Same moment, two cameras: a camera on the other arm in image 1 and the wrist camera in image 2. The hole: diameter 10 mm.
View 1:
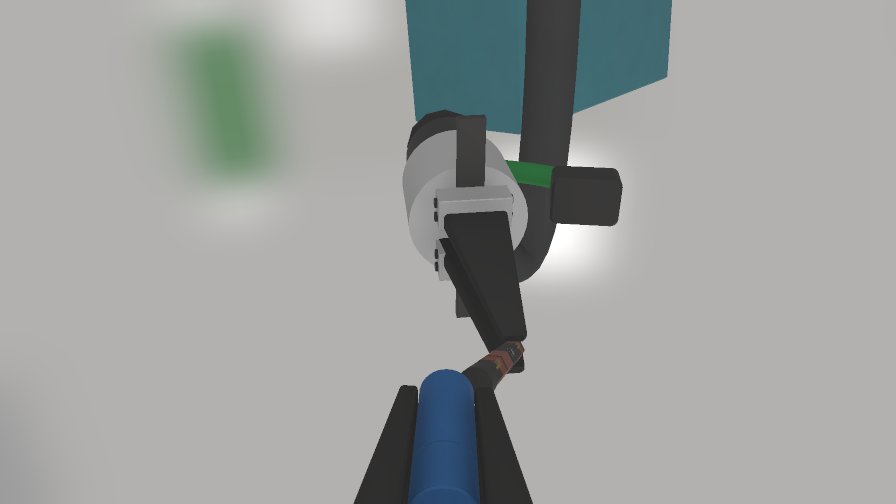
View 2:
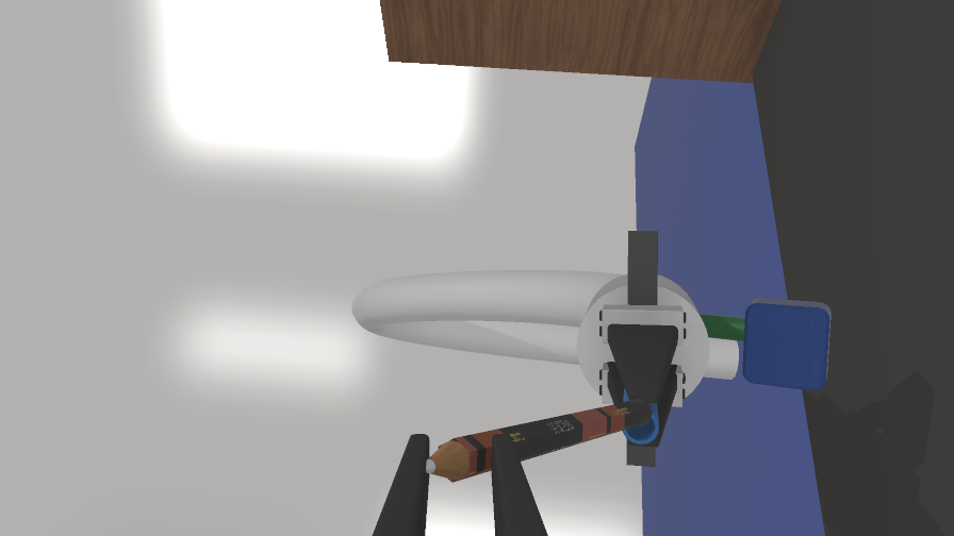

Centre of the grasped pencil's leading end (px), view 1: (474, 386)
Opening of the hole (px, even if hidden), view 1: (446, 393)
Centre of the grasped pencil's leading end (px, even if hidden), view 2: (640, 412)
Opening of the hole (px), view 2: (640, 427)
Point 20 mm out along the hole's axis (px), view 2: (640, 447)
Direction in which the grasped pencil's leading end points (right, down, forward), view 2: [0.52, 0.09, 0.85]
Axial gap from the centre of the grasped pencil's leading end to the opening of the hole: 0.41 cm
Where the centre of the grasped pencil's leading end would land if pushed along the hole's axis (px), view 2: (640, 408)
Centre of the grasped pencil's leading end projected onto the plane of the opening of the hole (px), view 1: (474, 394)

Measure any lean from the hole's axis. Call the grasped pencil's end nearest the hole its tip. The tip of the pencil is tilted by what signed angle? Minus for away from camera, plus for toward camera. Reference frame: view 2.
-12°

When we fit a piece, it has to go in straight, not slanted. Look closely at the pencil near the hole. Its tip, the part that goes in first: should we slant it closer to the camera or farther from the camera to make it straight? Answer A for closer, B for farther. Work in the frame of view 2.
A

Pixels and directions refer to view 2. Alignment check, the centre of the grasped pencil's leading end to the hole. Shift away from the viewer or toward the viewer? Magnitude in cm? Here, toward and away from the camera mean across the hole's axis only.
0.66 cm away

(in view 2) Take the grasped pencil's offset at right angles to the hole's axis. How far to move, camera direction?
6.6 mm away from the camera.

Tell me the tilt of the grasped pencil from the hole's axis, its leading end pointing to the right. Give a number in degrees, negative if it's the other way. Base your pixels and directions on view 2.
19
